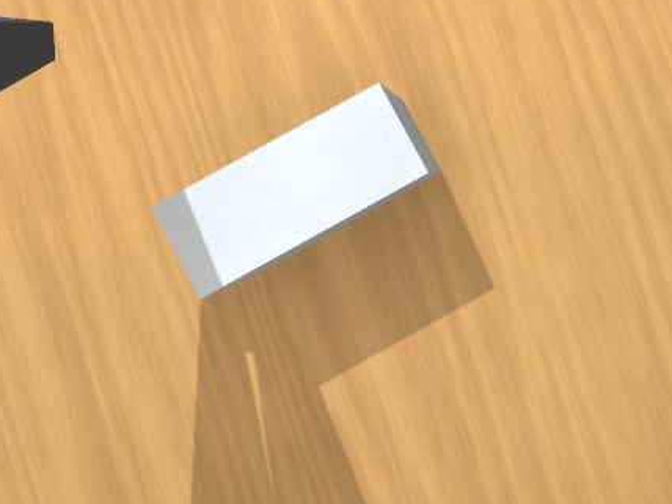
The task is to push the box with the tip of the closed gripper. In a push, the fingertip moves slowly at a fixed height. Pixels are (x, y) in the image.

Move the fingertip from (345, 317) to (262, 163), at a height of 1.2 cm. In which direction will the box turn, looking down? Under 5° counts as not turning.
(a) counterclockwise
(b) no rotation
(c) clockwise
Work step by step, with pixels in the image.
In the image, it goes mostly up.
The center of mass is at (313, 187). Projected to the push's height, it's at (323, 186).
The push's line passes left of the center of mass.
Pushing up, left of the center of mass, turns it clockwise.
Answer: c
